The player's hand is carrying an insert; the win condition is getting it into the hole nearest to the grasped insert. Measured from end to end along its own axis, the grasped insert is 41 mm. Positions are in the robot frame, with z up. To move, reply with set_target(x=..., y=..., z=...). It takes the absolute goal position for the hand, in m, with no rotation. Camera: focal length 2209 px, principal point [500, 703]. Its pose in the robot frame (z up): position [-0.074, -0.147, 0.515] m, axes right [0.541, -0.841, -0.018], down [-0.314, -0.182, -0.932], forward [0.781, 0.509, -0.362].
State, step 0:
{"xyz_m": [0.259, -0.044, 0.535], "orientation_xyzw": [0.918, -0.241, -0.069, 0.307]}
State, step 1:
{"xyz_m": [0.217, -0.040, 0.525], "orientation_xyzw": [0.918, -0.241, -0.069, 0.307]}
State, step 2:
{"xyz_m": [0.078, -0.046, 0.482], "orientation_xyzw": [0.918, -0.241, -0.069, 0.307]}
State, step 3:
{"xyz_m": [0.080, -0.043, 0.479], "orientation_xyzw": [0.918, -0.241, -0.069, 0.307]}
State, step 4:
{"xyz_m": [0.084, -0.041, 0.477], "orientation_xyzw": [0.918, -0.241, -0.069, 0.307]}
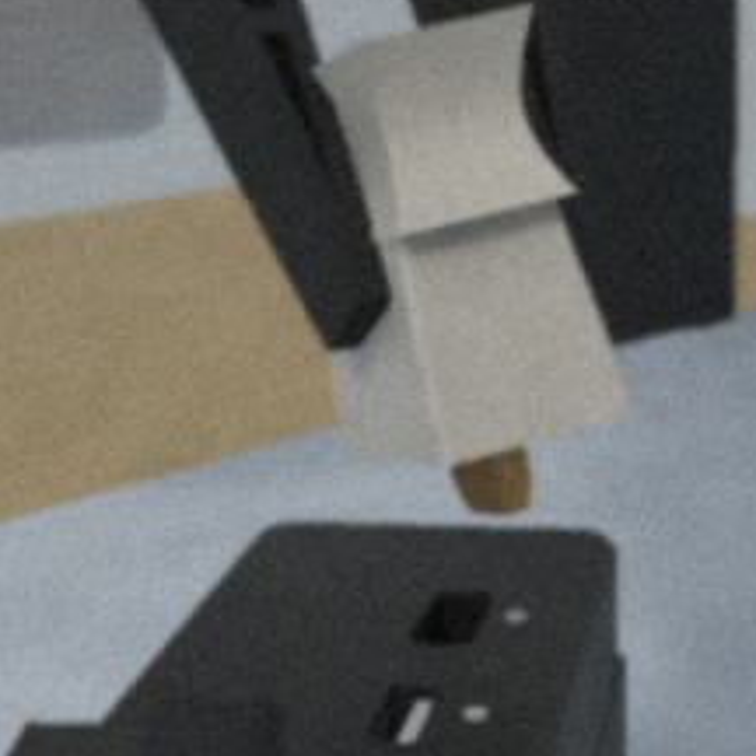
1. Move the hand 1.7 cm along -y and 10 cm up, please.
set_target(x=0.084, y=-0.058, z=0.577)
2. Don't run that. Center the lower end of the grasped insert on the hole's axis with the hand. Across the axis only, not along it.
set_target(x=0.085, y=-0.035, z=0.477)
